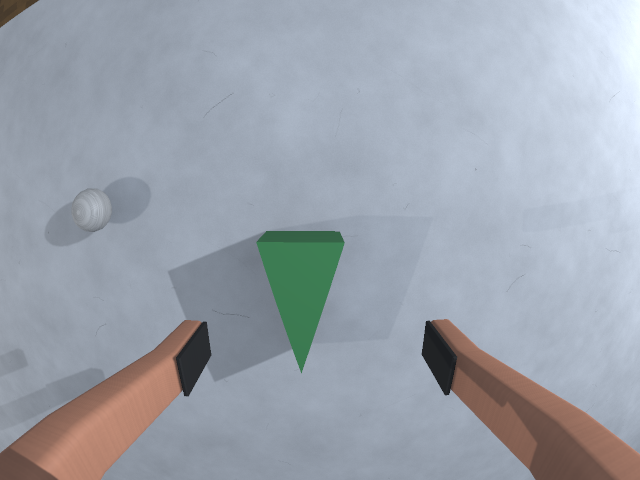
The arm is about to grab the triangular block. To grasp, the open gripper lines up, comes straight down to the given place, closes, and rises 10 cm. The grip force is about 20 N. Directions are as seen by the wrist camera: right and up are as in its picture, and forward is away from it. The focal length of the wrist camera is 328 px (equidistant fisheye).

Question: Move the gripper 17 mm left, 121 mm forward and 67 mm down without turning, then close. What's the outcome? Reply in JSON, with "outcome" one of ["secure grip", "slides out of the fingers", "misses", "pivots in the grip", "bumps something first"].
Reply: {"outcome": "misses"}
